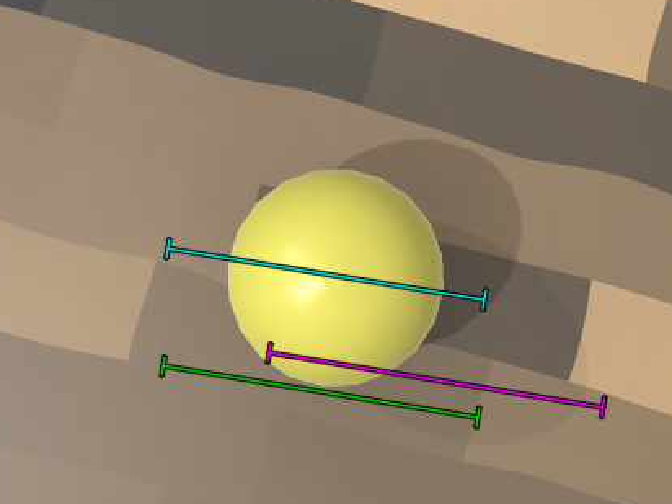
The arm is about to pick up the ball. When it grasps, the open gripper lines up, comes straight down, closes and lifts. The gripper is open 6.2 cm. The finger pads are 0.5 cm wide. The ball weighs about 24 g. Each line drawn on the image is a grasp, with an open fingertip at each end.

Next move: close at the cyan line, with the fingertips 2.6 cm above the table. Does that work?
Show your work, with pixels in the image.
Open fingertips: [167, 248] and [484, 299]
Way in: clear.
The fingers overlap it by 1.6 cm from their tips.
Width at the pads: 4.0 cm
Once gripped, the pads press on it about 10° from head-on.
Weight: about 24 g
Center of mass: [335, 276], 0.0 cm horizontally from the middle of where it's gripped
The pads can hold that.
Answer: Yes.
